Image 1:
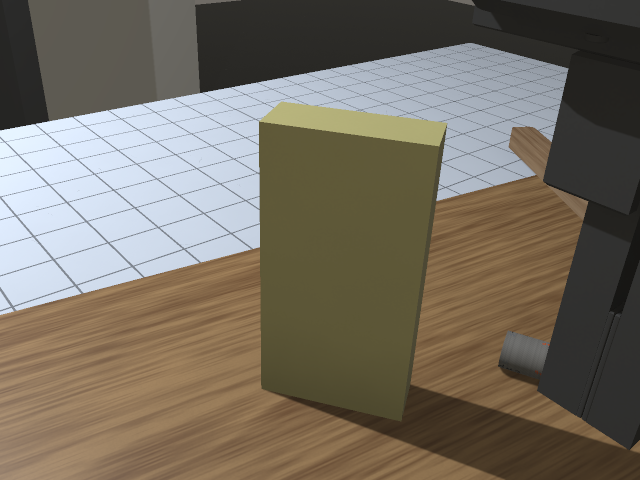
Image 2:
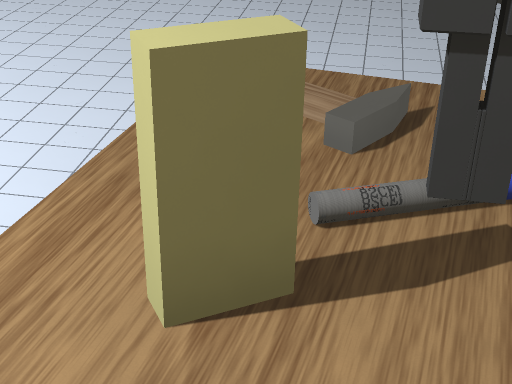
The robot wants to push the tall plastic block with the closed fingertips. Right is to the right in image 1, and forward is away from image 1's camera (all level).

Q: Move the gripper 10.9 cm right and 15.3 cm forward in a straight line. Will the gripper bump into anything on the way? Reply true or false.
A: false
